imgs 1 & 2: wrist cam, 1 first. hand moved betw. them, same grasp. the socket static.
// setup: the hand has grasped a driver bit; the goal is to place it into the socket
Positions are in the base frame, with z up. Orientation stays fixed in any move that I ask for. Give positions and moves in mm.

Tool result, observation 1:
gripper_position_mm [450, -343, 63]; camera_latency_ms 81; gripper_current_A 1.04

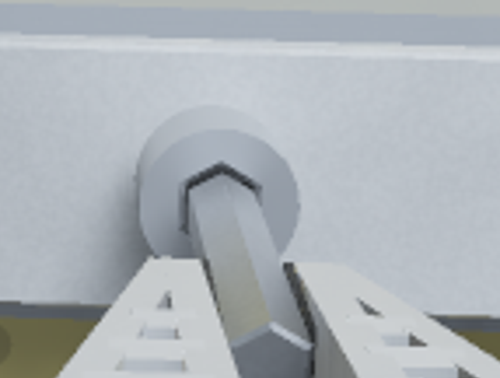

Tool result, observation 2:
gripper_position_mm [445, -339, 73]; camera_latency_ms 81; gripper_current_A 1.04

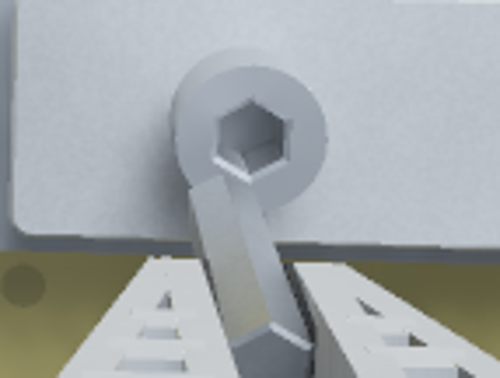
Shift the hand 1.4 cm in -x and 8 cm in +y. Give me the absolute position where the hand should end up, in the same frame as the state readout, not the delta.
[431, -259, 73]
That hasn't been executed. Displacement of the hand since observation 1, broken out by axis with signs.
[-5, 4, 10]
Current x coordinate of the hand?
445 mm
